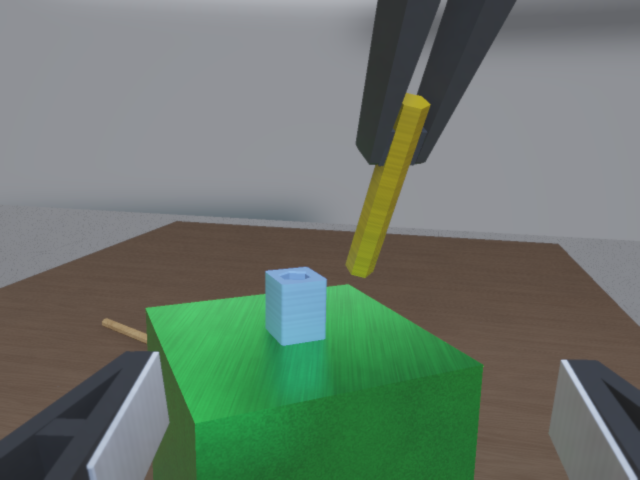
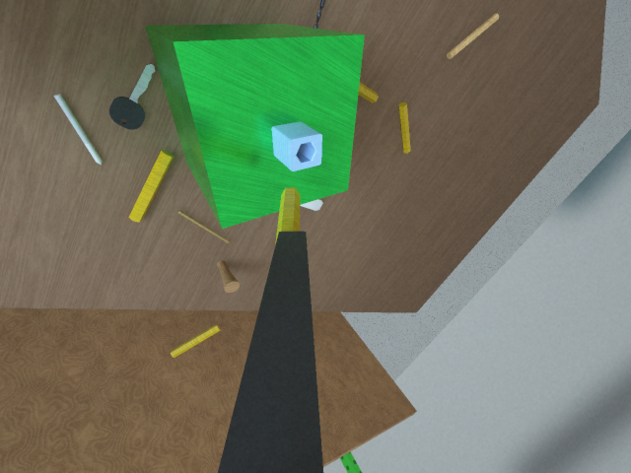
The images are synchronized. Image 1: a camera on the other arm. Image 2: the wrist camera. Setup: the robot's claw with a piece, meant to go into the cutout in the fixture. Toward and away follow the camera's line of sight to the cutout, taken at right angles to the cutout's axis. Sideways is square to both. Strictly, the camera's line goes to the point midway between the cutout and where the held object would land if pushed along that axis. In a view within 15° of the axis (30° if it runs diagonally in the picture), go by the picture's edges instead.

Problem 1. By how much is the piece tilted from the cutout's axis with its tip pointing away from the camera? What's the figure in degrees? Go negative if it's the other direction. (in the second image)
+21
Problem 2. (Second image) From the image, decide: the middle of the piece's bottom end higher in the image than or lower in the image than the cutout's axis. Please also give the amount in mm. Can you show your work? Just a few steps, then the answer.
Tip at (290, 194), cutout at (306, 153)
Gap along the axis ≈ 4.7 mm
Pushed straight in, it lands at (287, 191)
Its miss has a component of 41.4 px down in the image
Scale that way ≈ 1.62 px/mm
Offset = 41.4 / 1.62 = 25.6 mm
Answer: Lower, 25.6 mm
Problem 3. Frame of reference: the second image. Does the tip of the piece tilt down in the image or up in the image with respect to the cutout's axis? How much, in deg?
Up, 20 degrees
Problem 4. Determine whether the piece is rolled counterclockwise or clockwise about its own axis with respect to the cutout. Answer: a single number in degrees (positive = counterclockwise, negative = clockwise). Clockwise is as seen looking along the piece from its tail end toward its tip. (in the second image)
0
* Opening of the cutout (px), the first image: (295, 275)
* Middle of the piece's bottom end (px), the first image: (359, 268)
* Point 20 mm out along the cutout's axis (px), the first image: (295, 228)
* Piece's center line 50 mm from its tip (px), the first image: (392, 165)
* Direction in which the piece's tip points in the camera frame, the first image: [-0.19, 0.77, 0.61]
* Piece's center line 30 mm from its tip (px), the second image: (288, 222)
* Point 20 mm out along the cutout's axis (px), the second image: (324, 166)
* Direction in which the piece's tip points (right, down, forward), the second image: [-0.03, -0.63, 0.77]
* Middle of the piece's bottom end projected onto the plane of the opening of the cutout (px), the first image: (358, 279)
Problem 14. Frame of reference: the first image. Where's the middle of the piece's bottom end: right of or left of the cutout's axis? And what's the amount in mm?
Right, 26.4 mm
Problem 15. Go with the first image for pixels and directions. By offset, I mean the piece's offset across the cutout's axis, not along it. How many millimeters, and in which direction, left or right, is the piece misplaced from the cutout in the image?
26.4 mm, right
